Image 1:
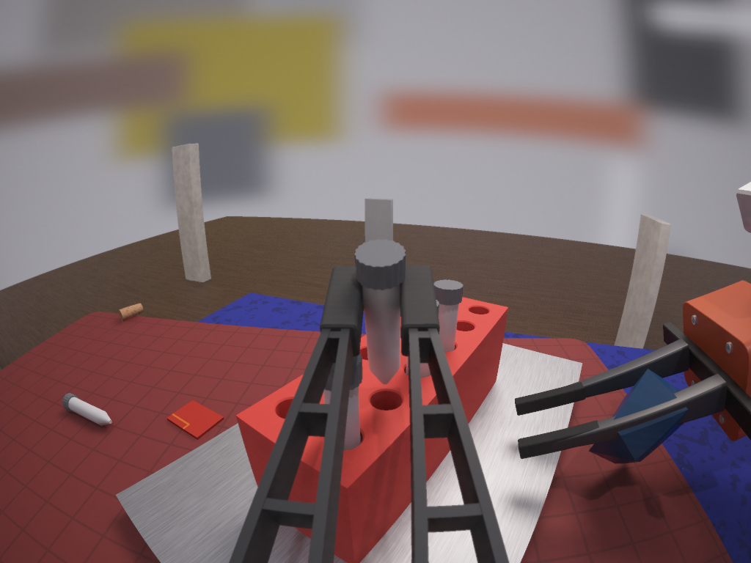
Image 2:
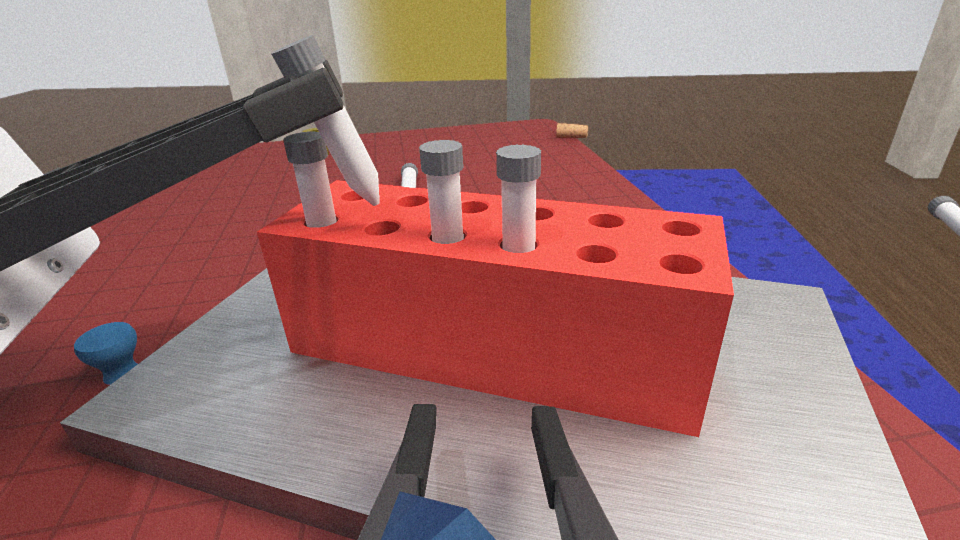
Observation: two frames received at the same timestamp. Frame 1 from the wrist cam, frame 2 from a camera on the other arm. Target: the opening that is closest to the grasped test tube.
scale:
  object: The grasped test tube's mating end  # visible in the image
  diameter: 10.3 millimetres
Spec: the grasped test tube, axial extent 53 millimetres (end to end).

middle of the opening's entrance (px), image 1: (386, 399)
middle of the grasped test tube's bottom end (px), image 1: (384, 381)
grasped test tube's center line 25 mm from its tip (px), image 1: (383, 331)
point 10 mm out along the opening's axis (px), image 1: (386, 376)
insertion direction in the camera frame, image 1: [0.00, 0.94, 0.33]
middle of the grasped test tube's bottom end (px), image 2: (376, 204)
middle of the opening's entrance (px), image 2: (381, 226)
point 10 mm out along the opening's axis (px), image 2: (377, 199)
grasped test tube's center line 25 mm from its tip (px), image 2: (340, 135)
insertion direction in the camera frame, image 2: [0.03, 0.86, 0.50]
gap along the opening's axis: 8 mm
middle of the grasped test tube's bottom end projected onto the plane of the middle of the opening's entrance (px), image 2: (379, 226)
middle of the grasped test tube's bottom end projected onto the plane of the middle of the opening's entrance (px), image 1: (384, 400)
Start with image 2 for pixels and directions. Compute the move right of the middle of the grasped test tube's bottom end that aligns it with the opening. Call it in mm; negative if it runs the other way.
1
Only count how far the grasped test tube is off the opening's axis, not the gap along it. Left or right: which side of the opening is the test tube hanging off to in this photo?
left
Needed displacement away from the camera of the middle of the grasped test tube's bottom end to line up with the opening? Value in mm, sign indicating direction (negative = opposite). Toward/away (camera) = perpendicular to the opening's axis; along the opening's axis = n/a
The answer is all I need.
-1
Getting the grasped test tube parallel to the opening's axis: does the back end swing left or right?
right
